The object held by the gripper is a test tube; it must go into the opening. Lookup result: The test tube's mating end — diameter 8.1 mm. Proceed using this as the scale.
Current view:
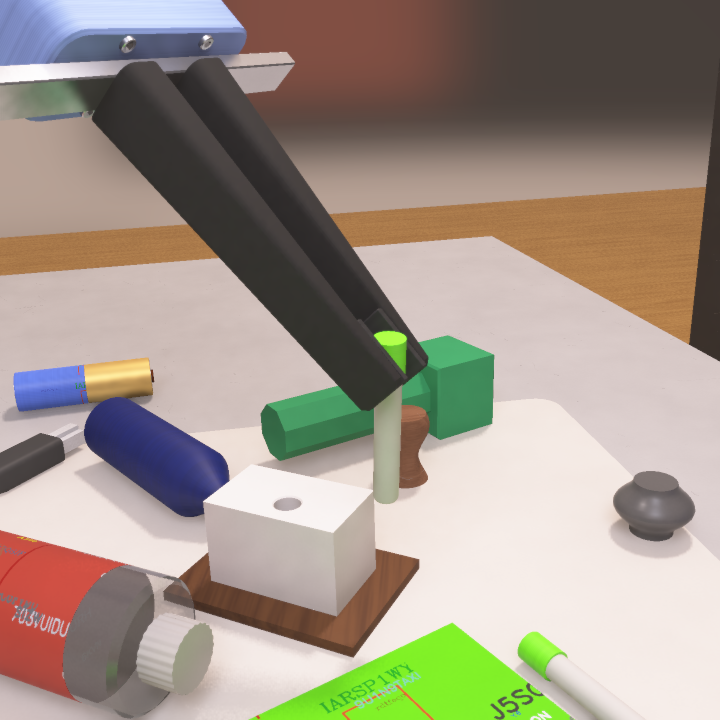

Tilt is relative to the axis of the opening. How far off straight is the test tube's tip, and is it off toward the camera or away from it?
6°, away from the camera
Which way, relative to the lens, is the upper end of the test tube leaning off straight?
Toward the lens
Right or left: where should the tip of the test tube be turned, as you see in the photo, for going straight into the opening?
right
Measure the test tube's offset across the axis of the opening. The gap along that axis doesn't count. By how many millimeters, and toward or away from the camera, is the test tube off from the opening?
20.0 mm toward the camera.
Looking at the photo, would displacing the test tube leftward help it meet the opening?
Yes
